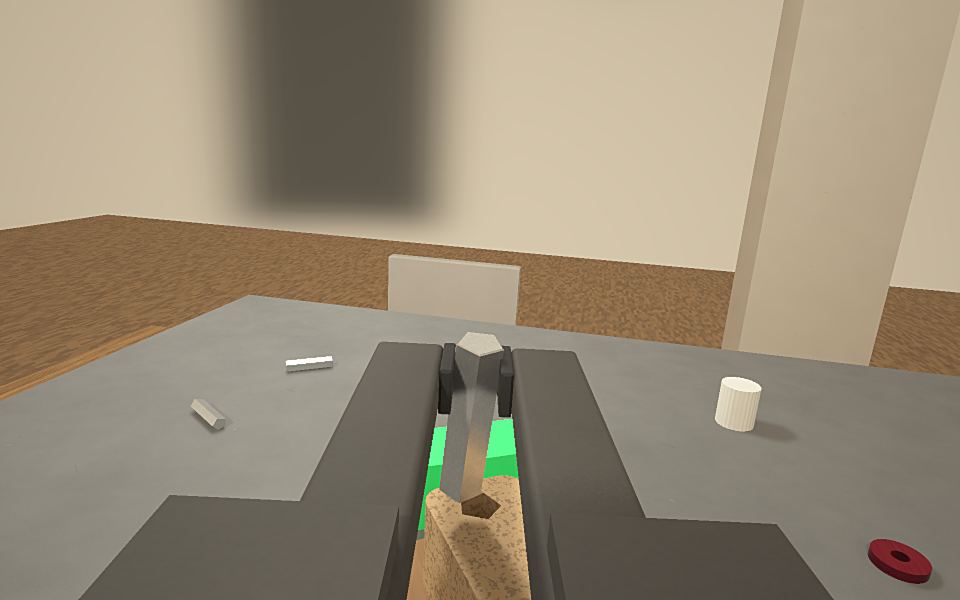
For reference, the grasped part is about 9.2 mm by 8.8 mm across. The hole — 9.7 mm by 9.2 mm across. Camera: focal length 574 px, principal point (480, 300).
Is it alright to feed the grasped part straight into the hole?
No. Swing the grasped part's top 4.1 degrees left and 9.5 degrees away from the camera, pivoting on its tip. Twist it 23.8 degrees counterclockwise, as seen from its top. Move the grasped part 4.6 mm right and 1.9 mm away from the camera. Then slide it straight in.
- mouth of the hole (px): (479, 505)
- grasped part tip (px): (460, 488)
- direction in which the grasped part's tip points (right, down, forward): [-0.12, 0.90, 0.43]
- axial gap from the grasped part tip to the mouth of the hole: 5.7 mm
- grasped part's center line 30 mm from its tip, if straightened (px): (466, 363)
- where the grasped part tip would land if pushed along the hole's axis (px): (459, 509)
